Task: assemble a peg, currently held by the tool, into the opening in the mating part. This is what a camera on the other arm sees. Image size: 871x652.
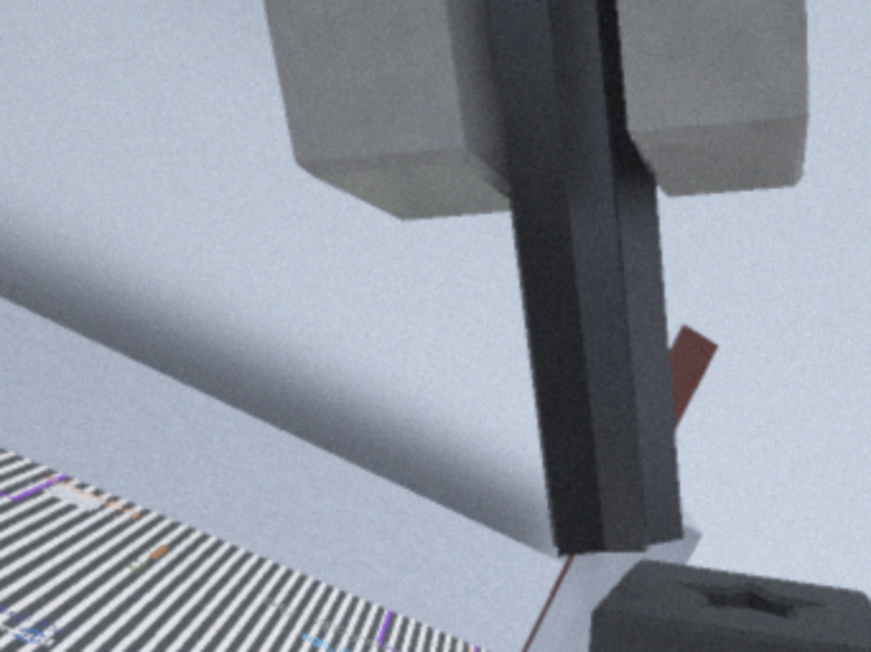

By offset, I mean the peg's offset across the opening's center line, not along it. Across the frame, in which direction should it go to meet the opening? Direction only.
right

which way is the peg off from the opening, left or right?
left

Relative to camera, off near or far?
Near

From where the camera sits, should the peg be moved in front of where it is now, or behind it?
behind

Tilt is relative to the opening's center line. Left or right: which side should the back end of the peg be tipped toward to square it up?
Right

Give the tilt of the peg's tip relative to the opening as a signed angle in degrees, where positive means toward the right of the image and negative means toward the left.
+11.4°

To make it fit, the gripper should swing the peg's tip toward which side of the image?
Left
